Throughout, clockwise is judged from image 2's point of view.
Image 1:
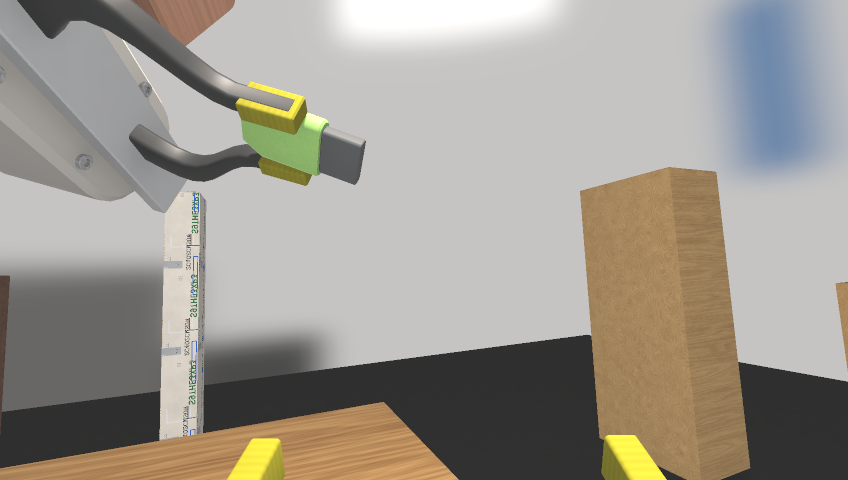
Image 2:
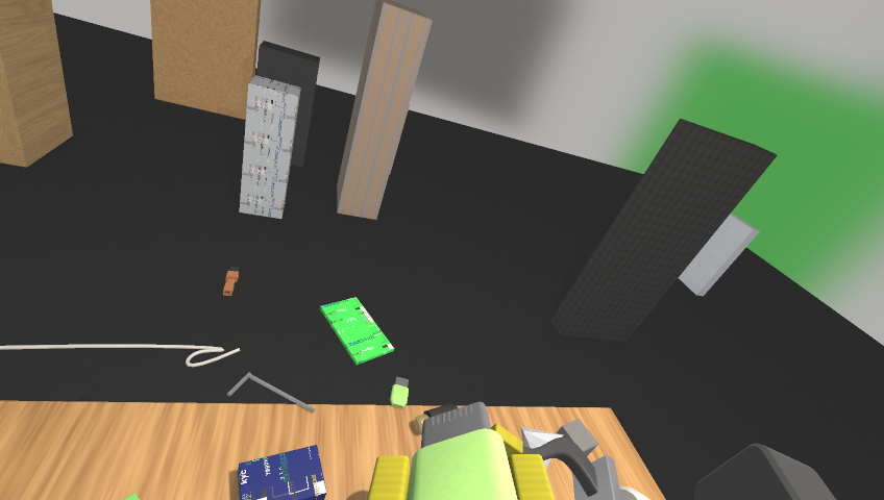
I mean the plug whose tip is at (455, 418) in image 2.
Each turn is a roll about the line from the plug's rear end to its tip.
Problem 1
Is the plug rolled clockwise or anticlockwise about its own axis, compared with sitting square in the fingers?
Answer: anticlockwise
